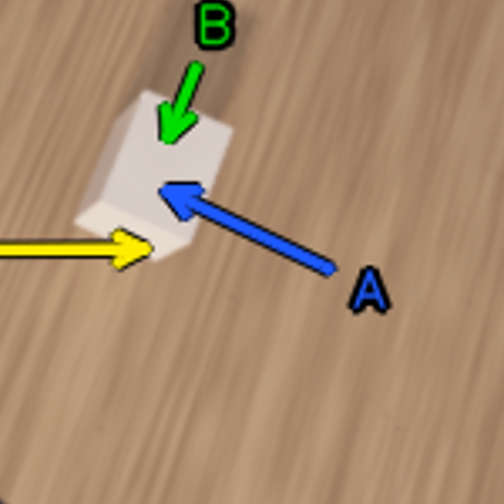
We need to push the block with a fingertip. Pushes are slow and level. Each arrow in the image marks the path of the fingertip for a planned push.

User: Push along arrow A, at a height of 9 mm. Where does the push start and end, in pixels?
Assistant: From (329, 269) to (167, 191)

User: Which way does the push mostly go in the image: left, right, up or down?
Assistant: left

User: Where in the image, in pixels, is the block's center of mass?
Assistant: (150, 177)

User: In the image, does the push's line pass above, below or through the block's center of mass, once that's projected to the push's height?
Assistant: Through it

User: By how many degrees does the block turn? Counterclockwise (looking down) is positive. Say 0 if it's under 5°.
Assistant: 0
